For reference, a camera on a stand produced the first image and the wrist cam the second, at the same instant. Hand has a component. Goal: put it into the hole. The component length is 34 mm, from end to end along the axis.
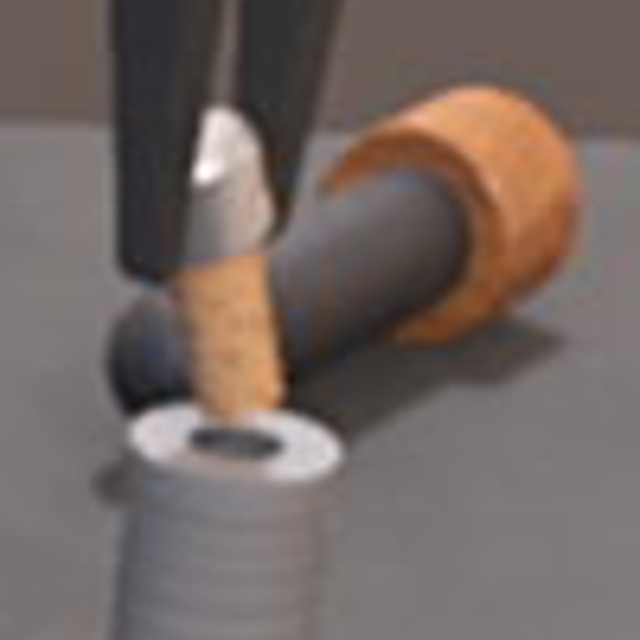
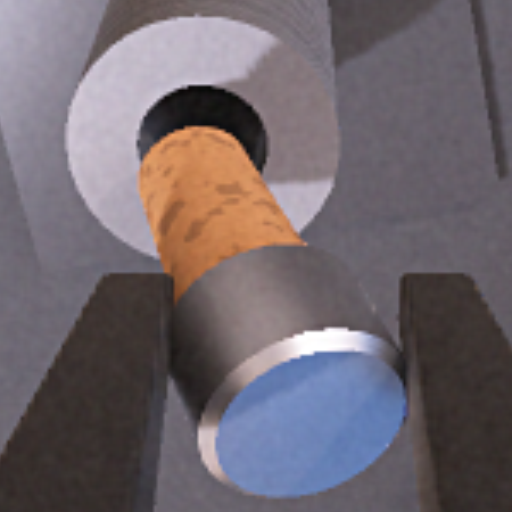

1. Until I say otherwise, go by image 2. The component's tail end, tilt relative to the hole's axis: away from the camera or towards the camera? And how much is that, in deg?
7° away
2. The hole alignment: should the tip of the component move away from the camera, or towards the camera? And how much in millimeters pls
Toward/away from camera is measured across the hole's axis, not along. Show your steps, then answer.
Image 2: tip at [192, 174], hole at [202, 146]
Image 1: tip at [239, 398], hole at [235, 442]
Let g be the gap along the axis, d the offset away from image 2's camera, and s the offset to the right in image 2
s ≈ -0.5 mm
In image 2 it looks 2.7 mm out along the axis: 0.41 g + 0.91 d = 2.7
In image 1 it looks 5.2 mm out along the axis: 0.94 g + 0.22 d - 0.27 s = 5.2
Solving: g = 5.2 mm, d = 0.6 mm
Answer: 0.6 mm towards
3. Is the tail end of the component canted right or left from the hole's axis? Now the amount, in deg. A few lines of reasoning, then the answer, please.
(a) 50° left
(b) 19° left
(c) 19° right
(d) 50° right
Tip at [192, 174]
30 mm back along its center line: [294, 389]
If it were straight, that would be at [169, 347]
The difference has a component of 131.5 px right
At about 13.56 px/mm, that's 131.5 / 13.56 = 9.7 mm
Its tail end leans asin(9.7 / 30) = 19° that way, so its tip points left
Answer: c
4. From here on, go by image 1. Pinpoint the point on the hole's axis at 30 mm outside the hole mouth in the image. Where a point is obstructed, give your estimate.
[264, 199]
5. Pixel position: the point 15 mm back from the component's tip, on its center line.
[215, 288]
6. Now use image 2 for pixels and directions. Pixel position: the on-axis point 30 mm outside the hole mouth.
[182, 305]
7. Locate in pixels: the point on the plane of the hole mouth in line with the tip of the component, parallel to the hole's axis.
[196, 151]
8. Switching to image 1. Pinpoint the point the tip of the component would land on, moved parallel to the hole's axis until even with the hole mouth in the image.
[234, 440]
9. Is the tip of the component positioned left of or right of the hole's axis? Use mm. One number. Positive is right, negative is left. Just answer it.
-0.2
